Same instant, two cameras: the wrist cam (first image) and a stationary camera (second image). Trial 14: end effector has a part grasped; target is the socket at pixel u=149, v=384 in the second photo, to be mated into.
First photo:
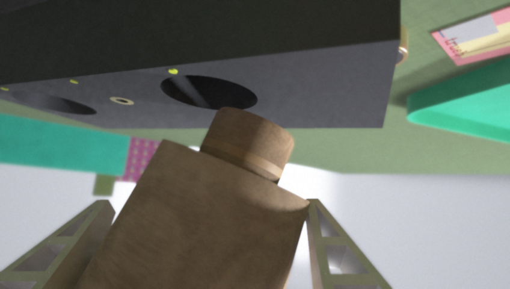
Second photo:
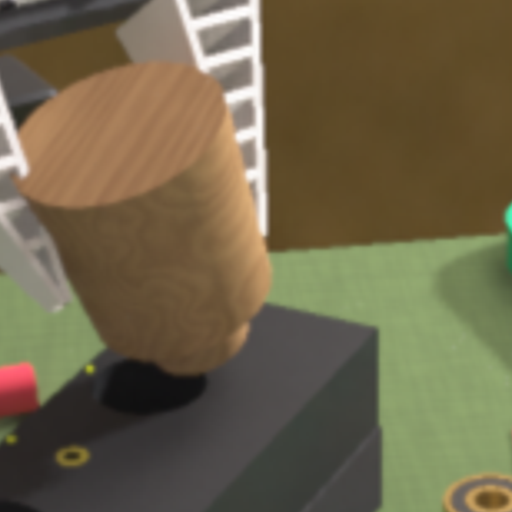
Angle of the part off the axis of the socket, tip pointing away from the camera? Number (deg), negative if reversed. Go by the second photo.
9.9
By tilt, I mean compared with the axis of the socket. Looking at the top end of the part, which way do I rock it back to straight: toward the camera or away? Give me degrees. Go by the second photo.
Away from the camera, 9.9°
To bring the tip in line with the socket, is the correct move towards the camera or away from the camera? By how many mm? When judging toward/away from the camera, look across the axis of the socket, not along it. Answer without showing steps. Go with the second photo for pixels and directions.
Towards, 6.8 mm
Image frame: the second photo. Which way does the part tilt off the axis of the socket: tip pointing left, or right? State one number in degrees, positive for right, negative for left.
14.5
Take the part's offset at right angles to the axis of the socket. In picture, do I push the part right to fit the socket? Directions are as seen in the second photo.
No
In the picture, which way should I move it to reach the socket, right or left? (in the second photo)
left
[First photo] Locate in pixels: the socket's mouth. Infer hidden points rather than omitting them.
(210, 95)
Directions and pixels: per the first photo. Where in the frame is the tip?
(256, 126)
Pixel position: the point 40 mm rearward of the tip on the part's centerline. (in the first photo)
(200, 255)
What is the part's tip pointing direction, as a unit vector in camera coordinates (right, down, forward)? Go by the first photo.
[0.39, -0.90, 0.18]
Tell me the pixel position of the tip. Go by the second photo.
(200, 341)
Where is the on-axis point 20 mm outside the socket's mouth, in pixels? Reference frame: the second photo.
(143, 313)
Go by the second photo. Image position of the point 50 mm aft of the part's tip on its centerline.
(137, 185)
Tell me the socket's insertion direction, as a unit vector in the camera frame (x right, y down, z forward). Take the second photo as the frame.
[0.03, 0.83, 0.56]
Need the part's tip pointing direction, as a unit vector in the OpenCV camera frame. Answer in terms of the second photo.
[0.27, 0.68, 0.68]
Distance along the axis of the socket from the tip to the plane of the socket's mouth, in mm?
7.5 mm
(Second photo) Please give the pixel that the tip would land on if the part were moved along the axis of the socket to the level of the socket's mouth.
(201, 367)
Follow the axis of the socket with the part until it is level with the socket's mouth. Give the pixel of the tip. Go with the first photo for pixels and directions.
(258, 102)
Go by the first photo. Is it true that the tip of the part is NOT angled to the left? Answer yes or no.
yes
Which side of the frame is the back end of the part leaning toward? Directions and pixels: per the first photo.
Left
